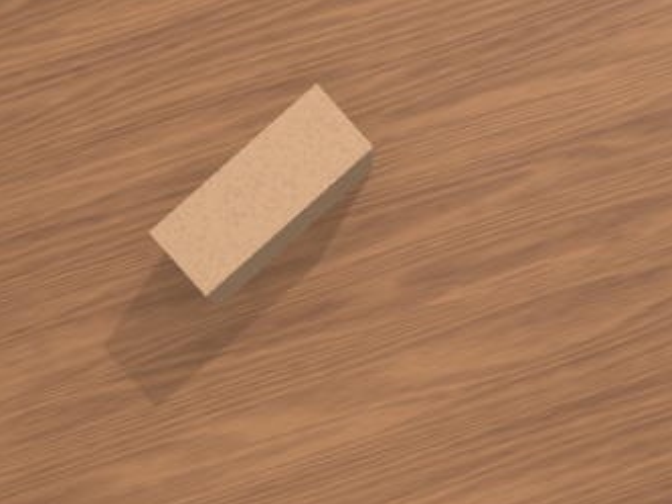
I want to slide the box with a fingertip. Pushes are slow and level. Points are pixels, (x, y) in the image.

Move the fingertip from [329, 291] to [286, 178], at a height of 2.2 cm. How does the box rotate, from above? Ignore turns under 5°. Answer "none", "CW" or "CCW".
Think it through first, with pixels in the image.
In the image, it goes mostly up.
The center of mass is at [265, 200]. Projected to the push's height, it's at [262, 193].
The push's line passes right of the center of mass.
Pushing up, right of the center of mass, turns it counterclockwise.
Answer: CCW
